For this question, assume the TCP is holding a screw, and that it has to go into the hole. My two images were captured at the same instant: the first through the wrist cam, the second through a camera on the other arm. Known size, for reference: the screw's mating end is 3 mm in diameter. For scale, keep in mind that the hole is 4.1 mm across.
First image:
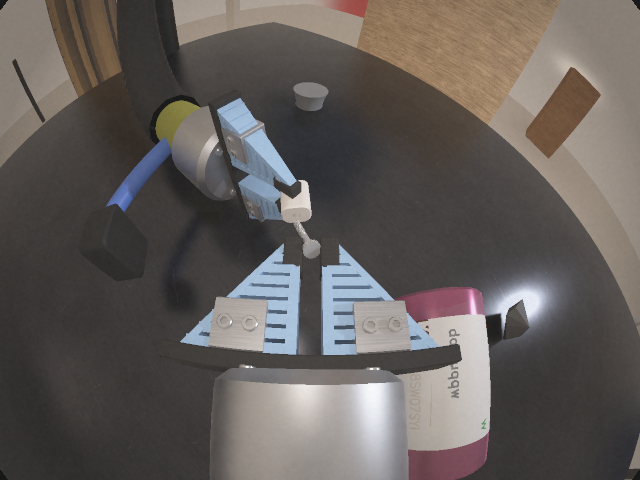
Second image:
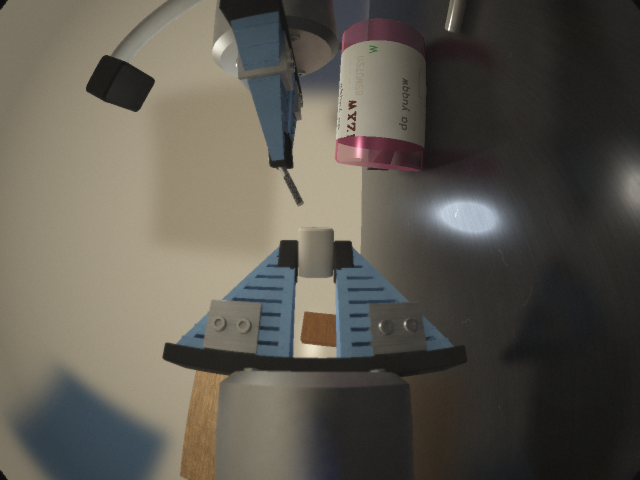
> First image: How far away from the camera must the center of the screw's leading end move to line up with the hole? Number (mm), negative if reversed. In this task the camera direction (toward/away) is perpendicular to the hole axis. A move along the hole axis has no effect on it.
6.3
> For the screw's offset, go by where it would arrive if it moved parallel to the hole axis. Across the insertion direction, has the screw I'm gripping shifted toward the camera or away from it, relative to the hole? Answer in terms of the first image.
It has shifted toward the camera.
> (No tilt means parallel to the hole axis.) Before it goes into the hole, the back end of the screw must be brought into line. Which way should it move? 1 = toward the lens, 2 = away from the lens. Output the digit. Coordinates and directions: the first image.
2
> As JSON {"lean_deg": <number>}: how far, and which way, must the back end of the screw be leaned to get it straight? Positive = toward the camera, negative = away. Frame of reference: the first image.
{"lean_deg": -28}
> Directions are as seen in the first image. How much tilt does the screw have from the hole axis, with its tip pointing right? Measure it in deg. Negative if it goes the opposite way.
-12
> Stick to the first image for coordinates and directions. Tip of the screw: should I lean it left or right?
Right.
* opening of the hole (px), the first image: (296, 215)
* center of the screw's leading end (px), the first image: (296, 223)
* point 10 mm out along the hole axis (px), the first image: (297, 232)
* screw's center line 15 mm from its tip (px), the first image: (305, 238)
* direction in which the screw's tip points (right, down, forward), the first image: [-0.32, -0.48, 0.82]
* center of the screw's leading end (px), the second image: (300, 204)
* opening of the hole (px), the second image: (316, 227)
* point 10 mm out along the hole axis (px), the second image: (317, 201)
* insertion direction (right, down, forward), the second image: [-0.01, 0.99, 0.11]
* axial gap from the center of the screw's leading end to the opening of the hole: 8.9 mm
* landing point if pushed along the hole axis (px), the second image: (300, 227)
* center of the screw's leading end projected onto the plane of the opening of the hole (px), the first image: (295, 207)
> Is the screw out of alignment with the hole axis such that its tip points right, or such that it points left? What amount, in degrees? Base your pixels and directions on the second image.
27° right
